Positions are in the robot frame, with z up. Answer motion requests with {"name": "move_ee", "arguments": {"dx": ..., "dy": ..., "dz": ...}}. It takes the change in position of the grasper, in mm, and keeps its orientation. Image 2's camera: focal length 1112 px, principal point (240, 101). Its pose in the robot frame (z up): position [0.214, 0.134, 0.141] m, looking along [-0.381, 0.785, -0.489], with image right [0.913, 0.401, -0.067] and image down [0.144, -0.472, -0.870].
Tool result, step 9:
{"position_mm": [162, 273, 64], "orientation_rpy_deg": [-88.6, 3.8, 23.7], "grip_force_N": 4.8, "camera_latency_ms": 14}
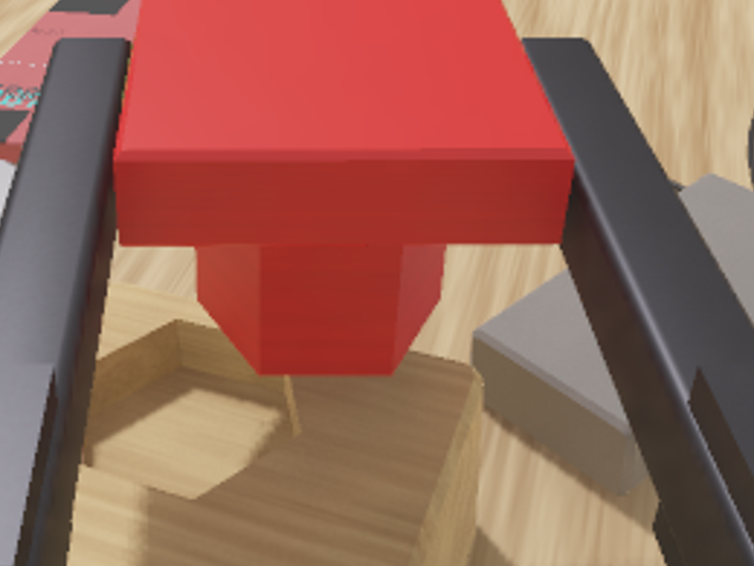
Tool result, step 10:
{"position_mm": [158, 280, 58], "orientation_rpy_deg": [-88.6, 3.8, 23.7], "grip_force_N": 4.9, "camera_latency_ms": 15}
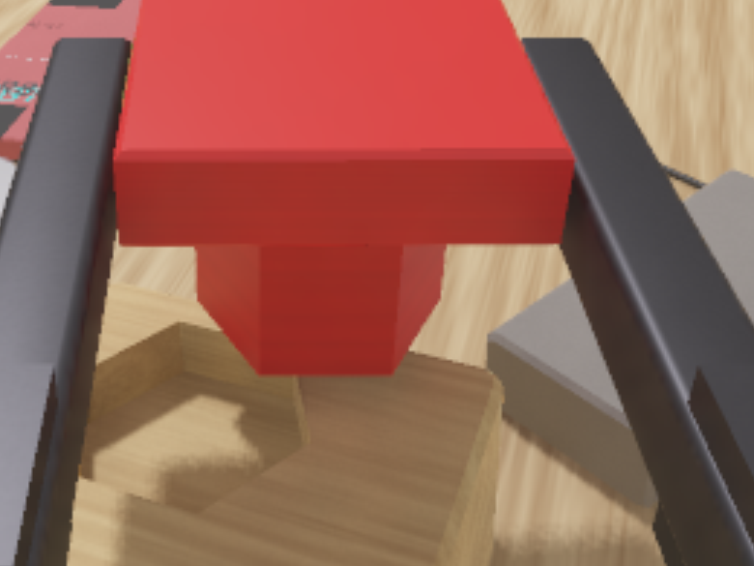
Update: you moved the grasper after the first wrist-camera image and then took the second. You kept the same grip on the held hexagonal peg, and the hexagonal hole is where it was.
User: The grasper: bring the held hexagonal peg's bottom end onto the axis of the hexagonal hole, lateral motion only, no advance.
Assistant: {"name": "move_ee", "arguments": {"dx": -13, "dy": -25, "dz": 0}}

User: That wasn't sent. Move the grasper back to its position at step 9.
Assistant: {"name": "move_ee", "arguments": {"dx": 4, "dy": -7, "dz": 6}}
